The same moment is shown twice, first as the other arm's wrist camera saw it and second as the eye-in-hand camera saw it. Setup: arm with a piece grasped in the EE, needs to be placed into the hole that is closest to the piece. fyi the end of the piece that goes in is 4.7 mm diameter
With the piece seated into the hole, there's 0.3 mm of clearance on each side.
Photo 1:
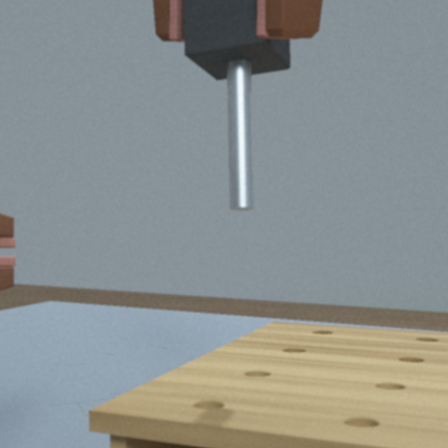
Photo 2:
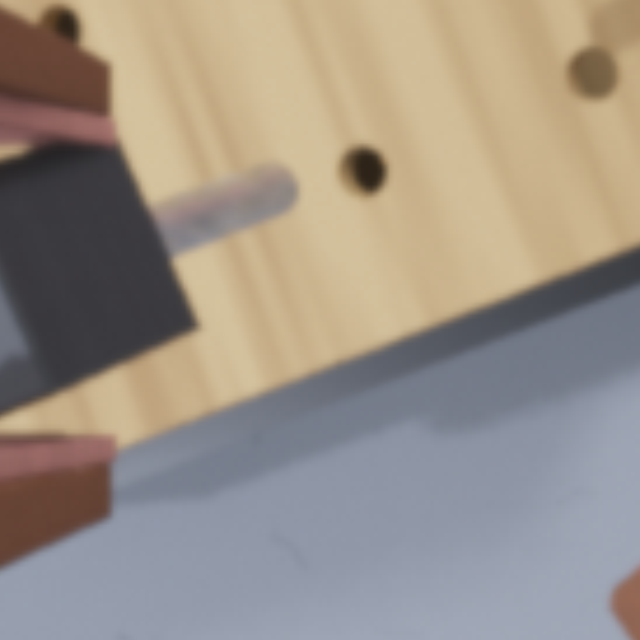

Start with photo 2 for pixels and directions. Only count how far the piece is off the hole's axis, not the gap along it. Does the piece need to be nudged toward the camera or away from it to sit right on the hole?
Away from it
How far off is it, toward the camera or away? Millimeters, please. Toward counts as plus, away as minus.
+4.9 mm
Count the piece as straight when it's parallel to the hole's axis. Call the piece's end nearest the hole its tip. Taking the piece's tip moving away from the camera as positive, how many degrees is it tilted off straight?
-8°
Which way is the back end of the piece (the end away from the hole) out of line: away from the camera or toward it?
Away from the camera
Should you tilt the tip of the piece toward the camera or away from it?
away
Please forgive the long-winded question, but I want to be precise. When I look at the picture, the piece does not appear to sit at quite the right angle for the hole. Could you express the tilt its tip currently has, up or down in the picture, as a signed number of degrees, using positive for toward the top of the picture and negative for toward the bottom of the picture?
+7°
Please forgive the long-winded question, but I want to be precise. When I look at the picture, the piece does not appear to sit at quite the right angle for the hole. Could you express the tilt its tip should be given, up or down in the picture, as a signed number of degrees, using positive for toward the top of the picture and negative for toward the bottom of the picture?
-7°
